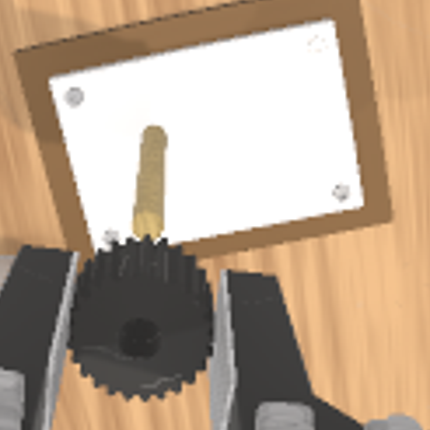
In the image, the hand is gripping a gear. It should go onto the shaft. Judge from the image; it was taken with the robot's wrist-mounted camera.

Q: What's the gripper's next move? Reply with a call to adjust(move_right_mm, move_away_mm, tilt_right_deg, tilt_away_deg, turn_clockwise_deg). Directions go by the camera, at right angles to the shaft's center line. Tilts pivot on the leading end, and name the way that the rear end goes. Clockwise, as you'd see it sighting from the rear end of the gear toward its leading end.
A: adjust(-0.2, -0.2, 0, 0, 0)
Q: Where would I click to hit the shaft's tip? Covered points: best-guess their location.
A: (147, 228)
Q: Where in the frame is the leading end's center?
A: (143, 298)
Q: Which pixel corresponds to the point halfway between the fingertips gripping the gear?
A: (144, 302)
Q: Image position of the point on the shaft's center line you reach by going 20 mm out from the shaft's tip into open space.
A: (144, 271)
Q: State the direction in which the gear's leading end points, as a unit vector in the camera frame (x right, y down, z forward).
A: [0.05, -0.41, 0.91]
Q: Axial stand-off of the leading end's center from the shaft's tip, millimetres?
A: 30.4 mm
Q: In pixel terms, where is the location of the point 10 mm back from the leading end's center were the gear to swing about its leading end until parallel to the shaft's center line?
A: (141, 326)
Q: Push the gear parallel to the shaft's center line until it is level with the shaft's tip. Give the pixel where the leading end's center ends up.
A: (148, 229)
